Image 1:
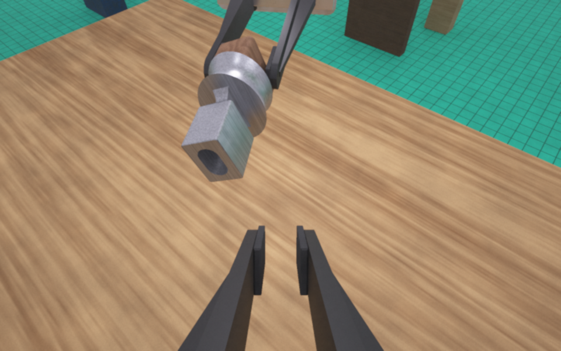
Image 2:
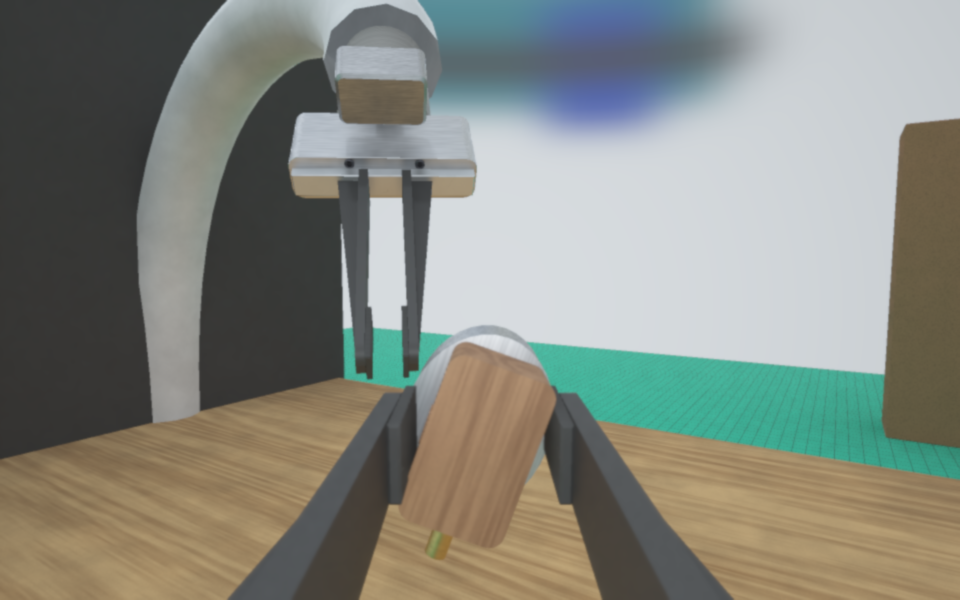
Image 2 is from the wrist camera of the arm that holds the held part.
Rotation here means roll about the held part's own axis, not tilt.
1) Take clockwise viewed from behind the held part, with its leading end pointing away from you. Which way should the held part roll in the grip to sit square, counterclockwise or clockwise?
Counterclockwise

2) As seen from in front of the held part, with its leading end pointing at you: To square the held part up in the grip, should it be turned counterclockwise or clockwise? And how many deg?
20° clockwise
